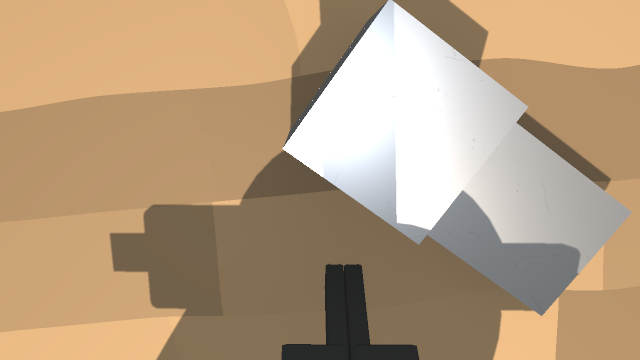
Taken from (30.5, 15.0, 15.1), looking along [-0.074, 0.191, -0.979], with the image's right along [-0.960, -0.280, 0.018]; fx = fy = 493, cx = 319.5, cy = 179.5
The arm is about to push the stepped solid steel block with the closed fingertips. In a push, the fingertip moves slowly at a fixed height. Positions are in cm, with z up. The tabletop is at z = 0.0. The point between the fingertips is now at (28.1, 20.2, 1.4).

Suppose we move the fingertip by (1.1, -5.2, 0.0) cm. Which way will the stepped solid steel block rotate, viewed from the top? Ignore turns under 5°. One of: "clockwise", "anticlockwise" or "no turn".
clockwise

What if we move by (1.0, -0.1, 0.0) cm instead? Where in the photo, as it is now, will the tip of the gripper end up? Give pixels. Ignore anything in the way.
(311, 262)
